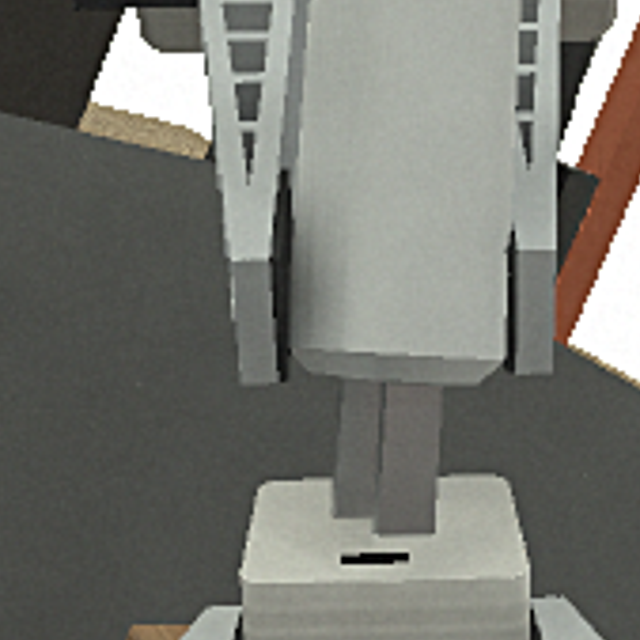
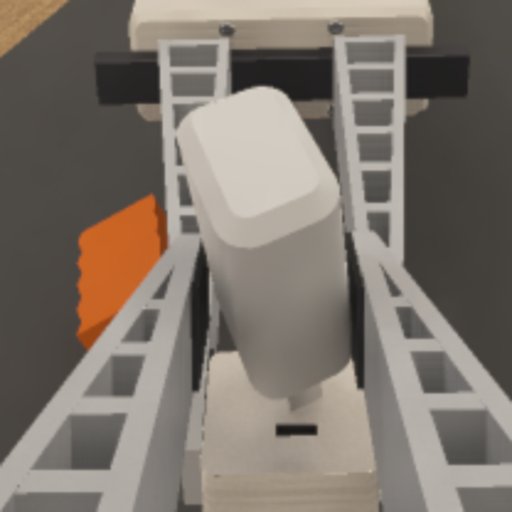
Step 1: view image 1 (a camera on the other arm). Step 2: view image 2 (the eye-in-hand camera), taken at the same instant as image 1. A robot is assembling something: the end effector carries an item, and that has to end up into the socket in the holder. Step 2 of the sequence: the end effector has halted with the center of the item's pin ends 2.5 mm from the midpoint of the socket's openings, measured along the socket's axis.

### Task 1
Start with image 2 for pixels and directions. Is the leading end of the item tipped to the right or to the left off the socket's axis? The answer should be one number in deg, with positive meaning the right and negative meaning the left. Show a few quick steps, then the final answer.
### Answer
Leading end at [291, 369]
50 mm back along its center line: [261, 197]
If it were straight, that would be at [286, 129]
The difference has a component of 25.4 px to the left
At about 6.32 px/mm, that's 25.4 / 6.32 = 4.0 mm
Its back end leans asin(4.0 / 50) = 5° that way, so its leading end points to the right
=> 5

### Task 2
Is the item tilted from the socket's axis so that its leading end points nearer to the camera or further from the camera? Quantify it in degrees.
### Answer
17 degrees further

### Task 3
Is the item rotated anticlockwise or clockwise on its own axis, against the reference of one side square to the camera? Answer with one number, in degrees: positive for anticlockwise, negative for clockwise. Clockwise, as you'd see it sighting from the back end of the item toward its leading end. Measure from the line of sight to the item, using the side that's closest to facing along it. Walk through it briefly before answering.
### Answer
Across its leading end, its midline runs from [275, 376] to [306, 361]
Square to the camera, that would run from [274, 372] to [307, 365]
So it's rolled about 14° anticlockwise
=> 14

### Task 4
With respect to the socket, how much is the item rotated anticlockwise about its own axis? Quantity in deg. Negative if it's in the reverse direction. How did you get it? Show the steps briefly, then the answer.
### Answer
Across its leading end, its midline runs from [275, 376] to [306, 361]
Matched to the socket, that would run from [274, 370] to [308, 368]
So it's rolled about 21° anticlockwise
=> 21

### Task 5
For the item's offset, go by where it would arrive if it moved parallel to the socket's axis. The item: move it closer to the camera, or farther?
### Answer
Closer

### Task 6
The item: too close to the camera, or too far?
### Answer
Too far

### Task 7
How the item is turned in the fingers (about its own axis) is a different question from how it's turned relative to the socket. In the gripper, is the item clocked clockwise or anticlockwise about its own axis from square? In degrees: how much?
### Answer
22 degrees anticlockwise

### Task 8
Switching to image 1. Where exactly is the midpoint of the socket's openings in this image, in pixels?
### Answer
[374, 531]

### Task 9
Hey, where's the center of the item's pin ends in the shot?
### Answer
[380, 527]

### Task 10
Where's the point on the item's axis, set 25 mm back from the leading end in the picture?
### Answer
[393, 292]

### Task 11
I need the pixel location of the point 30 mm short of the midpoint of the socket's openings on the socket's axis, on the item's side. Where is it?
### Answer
[368, 266]

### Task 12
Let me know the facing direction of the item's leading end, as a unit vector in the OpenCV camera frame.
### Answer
[-0.06, 0.99, -0.16]

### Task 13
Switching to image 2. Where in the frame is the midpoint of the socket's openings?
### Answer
[295, 399]

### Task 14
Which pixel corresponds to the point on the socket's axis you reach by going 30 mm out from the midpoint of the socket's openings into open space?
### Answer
[293, 259]

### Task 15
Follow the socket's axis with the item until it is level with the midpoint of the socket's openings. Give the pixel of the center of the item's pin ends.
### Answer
[291, 379]

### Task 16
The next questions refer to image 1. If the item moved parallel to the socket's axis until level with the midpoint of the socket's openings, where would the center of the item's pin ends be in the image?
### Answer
[380, 549]
